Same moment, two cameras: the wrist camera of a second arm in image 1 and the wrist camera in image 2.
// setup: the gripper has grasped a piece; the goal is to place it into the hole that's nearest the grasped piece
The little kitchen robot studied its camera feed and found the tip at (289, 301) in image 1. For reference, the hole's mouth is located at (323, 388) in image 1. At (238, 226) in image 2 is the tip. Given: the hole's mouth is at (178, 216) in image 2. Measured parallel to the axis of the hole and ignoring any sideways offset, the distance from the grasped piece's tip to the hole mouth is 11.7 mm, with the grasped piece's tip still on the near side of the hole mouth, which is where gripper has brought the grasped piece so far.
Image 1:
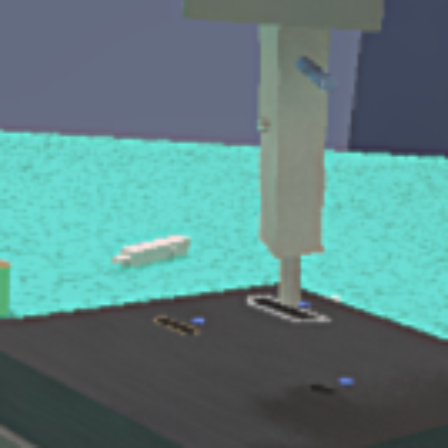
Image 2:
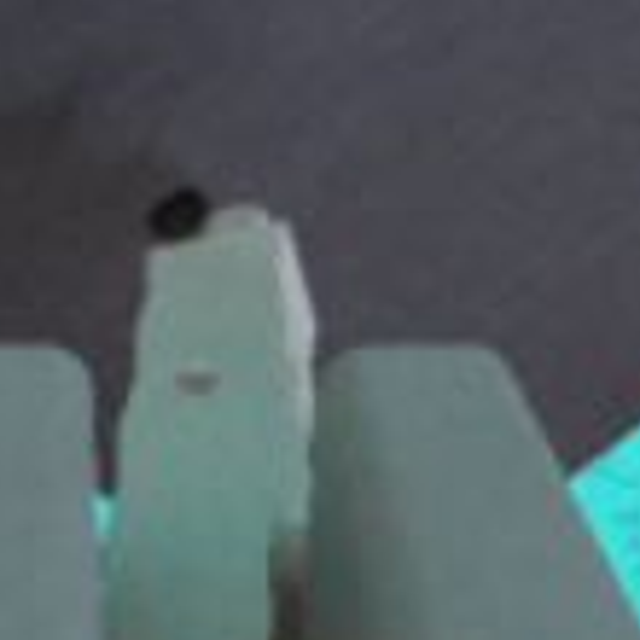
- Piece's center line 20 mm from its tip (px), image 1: (291, 164)
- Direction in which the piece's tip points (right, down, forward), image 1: [-0.01, 0.89, 0.46]
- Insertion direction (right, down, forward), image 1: [-0.10, 0.96, 0.28]
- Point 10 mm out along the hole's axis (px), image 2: (200, 297)
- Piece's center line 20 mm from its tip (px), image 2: (224, 389)
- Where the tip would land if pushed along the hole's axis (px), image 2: (209, 134)
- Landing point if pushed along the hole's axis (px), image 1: (280, 380)

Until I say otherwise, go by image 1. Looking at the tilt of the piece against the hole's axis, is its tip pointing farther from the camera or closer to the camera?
Farther

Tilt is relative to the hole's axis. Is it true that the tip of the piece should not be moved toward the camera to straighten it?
No

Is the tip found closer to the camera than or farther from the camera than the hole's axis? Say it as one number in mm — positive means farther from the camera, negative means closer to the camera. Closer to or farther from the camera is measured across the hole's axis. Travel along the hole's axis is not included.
+1.3

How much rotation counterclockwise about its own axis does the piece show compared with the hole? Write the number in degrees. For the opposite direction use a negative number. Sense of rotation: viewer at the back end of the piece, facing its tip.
-25

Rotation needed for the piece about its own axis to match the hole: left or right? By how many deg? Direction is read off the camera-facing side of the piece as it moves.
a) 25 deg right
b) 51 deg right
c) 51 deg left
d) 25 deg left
a

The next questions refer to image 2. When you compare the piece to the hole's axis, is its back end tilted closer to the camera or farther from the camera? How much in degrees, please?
8 deg closer

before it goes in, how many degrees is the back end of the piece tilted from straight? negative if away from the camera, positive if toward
+8°

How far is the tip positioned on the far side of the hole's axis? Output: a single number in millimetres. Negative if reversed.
-5.2

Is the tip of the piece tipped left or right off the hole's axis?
Right

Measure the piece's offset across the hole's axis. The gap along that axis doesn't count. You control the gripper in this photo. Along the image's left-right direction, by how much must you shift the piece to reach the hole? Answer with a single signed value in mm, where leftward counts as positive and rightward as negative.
+3.3 mm

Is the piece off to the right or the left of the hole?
It's off to the right.
